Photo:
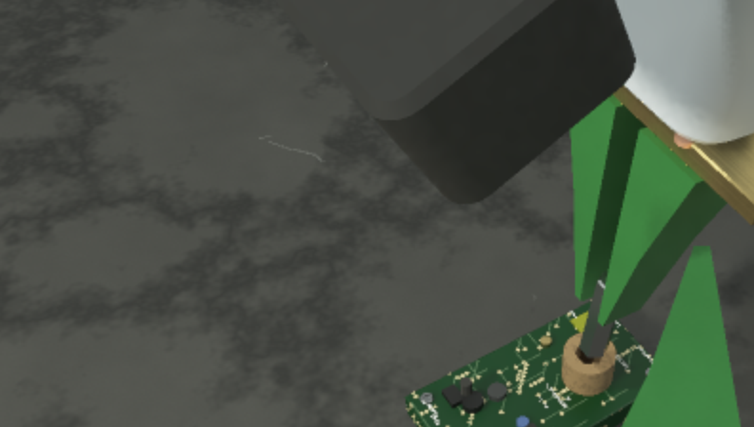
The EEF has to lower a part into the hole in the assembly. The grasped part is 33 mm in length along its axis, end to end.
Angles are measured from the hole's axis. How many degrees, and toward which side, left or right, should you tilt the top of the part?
6 degrees, left
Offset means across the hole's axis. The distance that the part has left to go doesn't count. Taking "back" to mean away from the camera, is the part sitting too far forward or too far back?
too far forward
